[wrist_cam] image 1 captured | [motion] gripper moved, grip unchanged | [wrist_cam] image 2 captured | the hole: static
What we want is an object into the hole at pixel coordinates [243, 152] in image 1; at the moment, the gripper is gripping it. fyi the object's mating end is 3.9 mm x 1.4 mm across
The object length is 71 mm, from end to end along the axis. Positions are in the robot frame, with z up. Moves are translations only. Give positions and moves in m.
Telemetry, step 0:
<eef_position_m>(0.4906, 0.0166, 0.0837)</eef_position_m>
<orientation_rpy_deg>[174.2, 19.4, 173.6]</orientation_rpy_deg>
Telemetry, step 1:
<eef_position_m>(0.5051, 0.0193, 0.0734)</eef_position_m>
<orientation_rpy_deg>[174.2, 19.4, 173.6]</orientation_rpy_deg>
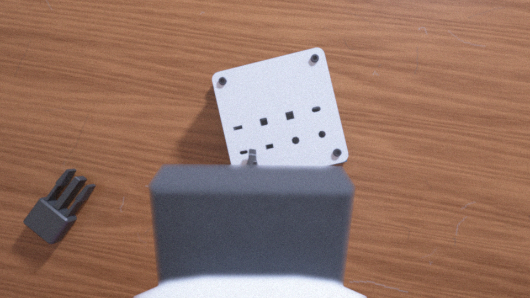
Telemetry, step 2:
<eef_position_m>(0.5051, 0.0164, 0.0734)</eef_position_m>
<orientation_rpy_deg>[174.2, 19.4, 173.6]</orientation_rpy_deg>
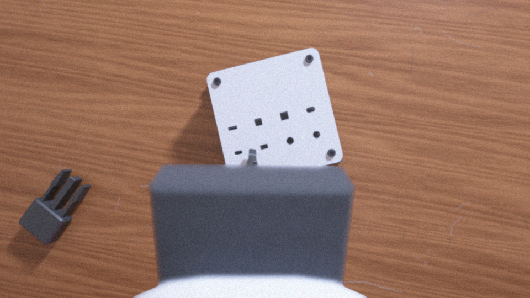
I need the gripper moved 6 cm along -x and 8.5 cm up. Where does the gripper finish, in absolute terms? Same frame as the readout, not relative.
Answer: (0.4451, 0.0164, 0.1584)

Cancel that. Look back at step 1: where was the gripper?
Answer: (0.5051, 0.0193, 0.0734)

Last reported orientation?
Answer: [174.2, 19.4, 173.6]
